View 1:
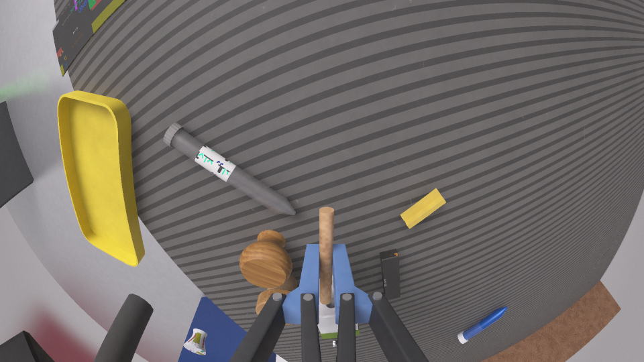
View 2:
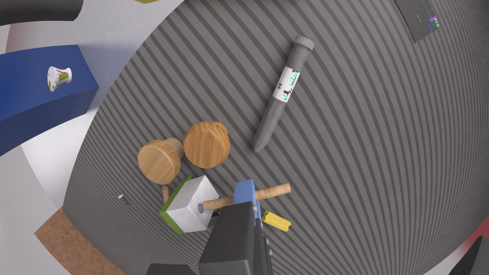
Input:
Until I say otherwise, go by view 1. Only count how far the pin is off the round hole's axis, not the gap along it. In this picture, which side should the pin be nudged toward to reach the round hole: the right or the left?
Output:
It should be nudged toward the right.
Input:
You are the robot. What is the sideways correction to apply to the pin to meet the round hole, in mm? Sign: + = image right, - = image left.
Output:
+4.2 mm
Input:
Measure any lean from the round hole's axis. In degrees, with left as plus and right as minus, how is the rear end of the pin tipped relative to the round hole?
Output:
-12°
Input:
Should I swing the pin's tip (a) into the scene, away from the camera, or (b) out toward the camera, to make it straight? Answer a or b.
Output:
a
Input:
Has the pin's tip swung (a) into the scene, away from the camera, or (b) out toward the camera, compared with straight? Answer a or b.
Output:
b
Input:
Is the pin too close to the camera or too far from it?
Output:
Too close
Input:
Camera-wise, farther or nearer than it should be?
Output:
Nearer
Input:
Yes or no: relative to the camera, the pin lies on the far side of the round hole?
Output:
No
